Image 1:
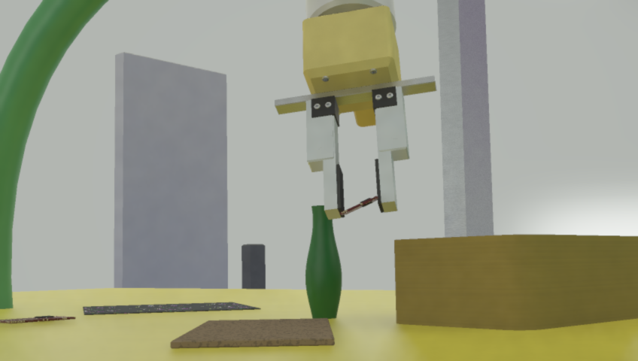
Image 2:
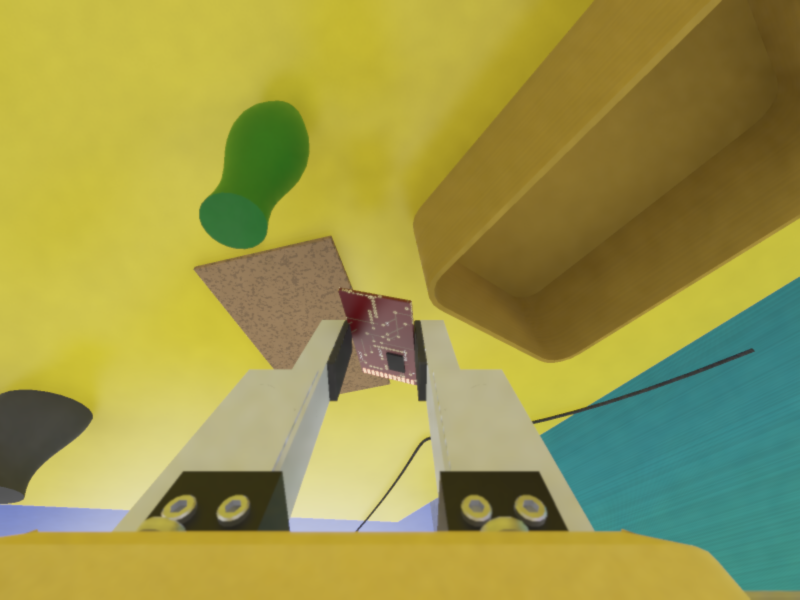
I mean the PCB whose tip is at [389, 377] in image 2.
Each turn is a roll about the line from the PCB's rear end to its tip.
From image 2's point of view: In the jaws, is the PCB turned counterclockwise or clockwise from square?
clockwise

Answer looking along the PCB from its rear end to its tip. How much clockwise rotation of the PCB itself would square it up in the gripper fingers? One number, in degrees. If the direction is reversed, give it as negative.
-18

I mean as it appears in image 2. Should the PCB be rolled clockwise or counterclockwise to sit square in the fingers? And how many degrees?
counterclockwise, 18°

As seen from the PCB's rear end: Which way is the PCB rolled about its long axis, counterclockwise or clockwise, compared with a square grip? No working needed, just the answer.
clockwise
